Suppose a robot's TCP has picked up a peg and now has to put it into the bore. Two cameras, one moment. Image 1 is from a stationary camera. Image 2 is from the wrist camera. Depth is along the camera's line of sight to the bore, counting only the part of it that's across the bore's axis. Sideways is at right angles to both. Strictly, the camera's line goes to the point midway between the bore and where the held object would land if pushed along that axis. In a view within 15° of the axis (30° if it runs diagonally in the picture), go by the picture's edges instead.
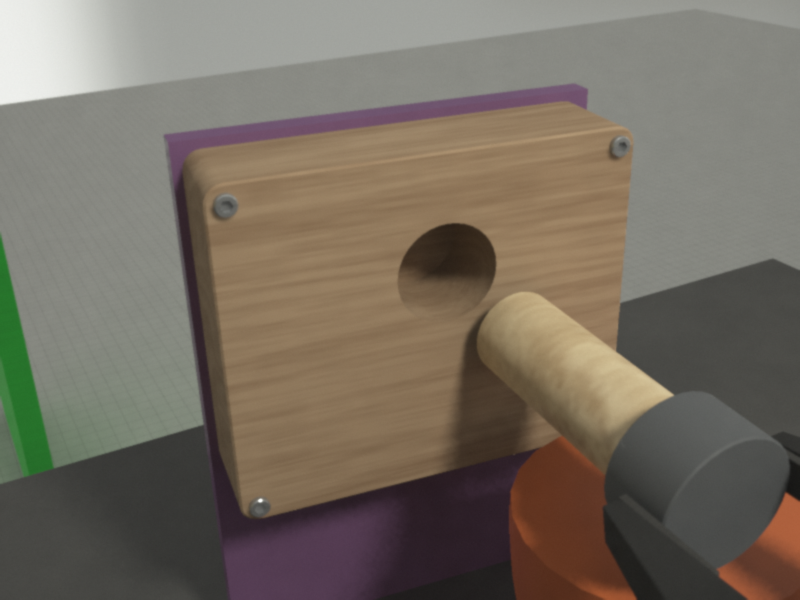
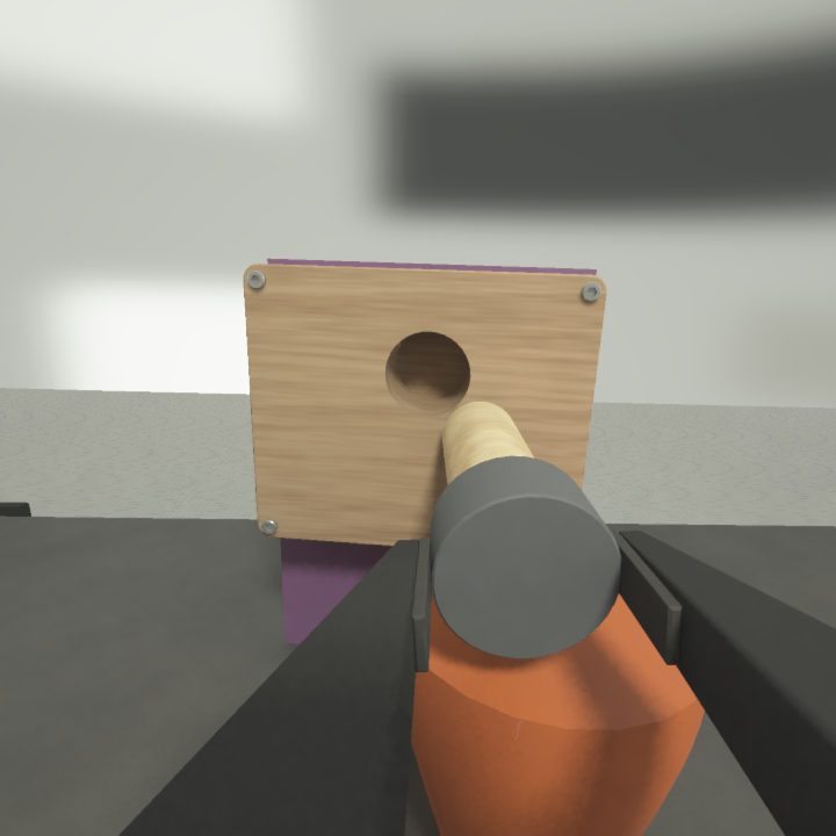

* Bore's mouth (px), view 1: (447, 273)
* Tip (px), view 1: (515, 332)
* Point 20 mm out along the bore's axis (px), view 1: (477, 302)
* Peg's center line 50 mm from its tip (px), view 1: (620, 419)
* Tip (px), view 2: (478, 437)
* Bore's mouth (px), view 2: (427, 374)
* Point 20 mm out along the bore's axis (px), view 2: (422, 385)
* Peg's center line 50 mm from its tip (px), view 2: (499, 497)
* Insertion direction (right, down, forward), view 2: [0.08, -0.27, 0.96]
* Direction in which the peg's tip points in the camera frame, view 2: [-0.01, -0.31, 0.95]
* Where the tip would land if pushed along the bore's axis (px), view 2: (478, 433)
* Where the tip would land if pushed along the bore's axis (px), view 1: (507, 324)
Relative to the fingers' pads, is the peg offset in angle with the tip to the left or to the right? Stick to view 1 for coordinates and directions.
Left
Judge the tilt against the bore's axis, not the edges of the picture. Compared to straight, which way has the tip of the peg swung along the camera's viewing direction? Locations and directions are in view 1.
Toward the camera
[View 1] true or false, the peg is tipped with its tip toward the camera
true
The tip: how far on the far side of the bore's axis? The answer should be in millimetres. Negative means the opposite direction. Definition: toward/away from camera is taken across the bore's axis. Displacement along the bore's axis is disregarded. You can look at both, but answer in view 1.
28
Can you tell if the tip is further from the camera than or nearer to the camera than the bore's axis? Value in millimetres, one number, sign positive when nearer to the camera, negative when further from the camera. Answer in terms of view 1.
-28
